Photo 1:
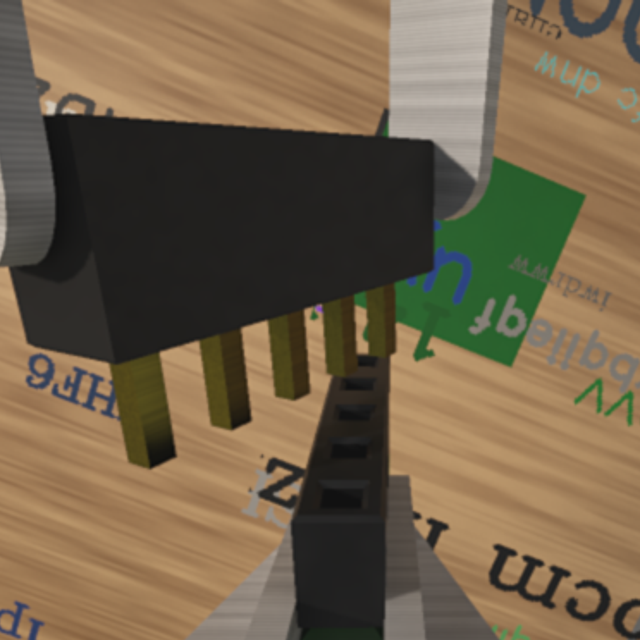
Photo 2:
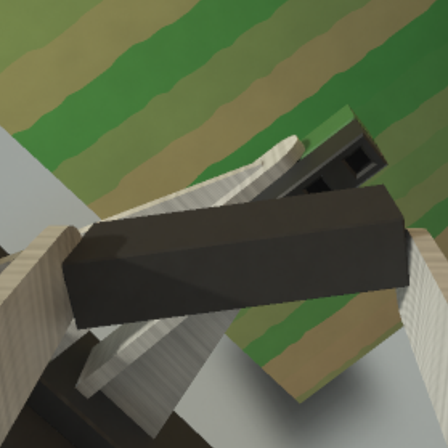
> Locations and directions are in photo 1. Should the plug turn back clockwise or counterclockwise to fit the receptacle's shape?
counterclockwise
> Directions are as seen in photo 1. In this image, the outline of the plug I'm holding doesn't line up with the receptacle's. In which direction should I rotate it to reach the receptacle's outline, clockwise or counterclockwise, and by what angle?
Counterclockwise, 31°.
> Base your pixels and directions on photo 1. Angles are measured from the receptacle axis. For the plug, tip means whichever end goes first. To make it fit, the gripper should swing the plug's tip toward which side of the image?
Left
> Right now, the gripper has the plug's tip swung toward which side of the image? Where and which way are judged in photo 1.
Right
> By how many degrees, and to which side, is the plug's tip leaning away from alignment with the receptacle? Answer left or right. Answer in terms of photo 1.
2 degrees, right
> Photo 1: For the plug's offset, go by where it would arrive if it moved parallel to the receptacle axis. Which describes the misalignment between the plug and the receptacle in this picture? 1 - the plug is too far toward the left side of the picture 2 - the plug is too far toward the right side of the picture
1
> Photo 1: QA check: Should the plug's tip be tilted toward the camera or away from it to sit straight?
The tip should be tilted 2° away from the camera.
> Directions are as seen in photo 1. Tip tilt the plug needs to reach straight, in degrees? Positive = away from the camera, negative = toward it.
+2°
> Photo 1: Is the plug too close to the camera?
Yes.
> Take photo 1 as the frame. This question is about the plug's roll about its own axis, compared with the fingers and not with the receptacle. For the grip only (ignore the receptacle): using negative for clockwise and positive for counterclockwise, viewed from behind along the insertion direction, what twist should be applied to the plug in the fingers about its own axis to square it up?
-9°
